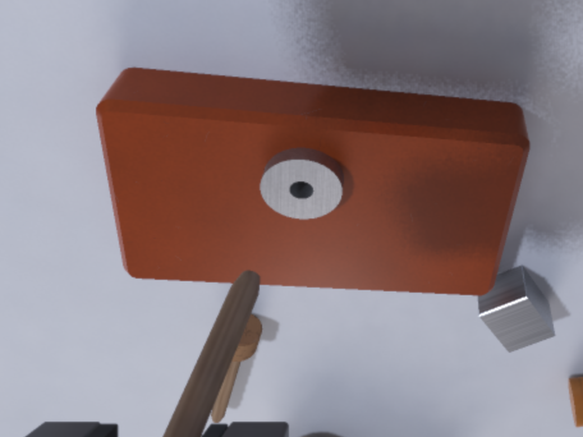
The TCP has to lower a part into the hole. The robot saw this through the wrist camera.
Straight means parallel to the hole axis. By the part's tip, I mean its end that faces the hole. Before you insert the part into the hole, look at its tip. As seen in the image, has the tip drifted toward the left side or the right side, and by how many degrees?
The right side, 7 degrees
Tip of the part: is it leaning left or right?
Right.
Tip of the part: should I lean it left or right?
Left.
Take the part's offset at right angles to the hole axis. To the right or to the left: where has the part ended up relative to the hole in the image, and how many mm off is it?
To the left, 5.4 mm
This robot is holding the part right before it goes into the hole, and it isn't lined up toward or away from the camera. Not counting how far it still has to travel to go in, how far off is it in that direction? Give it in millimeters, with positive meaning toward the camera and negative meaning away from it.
+21.2 mm
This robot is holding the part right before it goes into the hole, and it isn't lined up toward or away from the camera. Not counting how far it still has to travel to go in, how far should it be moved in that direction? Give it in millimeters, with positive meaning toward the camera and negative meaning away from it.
-21.2 mm
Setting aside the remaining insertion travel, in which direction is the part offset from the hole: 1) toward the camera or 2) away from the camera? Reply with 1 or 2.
1
